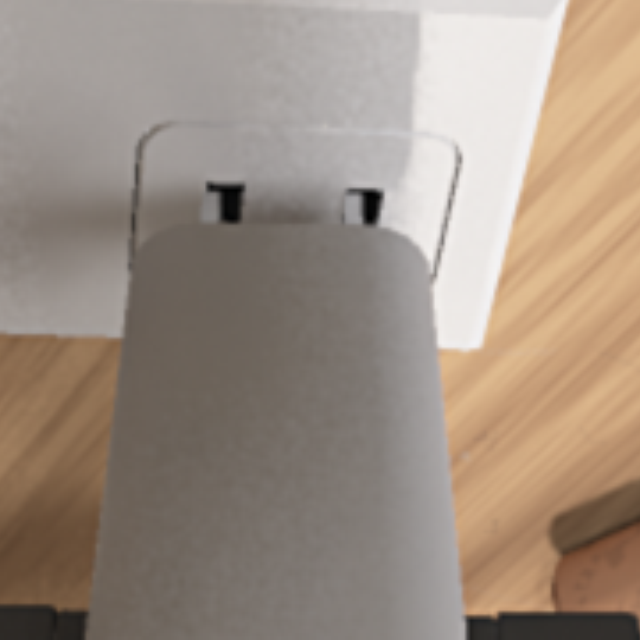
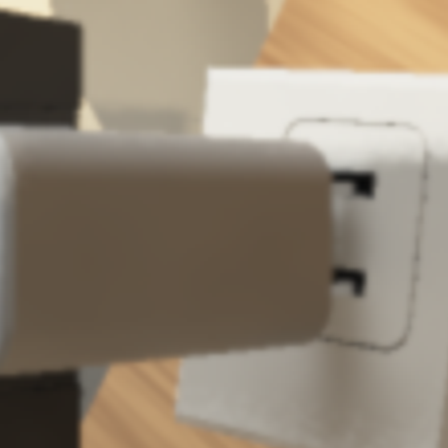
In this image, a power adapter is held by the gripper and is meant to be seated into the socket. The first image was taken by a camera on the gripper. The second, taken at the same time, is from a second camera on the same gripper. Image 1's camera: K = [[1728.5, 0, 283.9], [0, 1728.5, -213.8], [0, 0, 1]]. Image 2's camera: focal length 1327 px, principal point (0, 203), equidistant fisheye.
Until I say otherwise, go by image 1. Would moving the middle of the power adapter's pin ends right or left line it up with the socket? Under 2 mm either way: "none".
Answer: none
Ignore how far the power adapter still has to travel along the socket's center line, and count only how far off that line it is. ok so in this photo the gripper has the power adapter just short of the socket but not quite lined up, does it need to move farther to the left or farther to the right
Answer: farther to the right
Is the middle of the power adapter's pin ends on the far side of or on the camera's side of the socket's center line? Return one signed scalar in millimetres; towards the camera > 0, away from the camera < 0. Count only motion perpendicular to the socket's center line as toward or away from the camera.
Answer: 0.9
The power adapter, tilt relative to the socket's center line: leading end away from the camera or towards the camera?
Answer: Away
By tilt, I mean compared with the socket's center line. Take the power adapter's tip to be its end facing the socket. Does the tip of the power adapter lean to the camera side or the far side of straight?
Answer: It leans to the far side, by 7°.
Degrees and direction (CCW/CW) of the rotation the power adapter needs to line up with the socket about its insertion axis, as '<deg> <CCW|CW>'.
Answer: 5 CW
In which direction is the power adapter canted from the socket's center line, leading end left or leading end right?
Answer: Right
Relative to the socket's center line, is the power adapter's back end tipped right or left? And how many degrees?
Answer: Left, 2°
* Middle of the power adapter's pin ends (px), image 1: (281, 217)
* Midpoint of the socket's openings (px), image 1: (291, 217)
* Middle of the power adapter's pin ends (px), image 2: (335, 239)
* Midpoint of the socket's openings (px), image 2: (344, 231)
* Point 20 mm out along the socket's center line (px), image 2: (251, 227)
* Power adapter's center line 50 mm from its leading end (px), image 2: (23, 247)
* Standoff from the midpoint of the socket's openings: 0.8 mm
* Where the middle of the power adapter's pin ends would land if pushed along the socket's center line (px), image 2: (338, 239)
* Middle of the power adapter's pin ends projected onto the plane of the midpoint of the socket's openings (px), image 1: (281, 211)
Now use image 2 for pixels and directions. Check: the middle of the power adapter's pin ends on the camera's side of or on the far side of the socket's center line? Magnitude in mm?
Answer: Far side, 0.9 mm
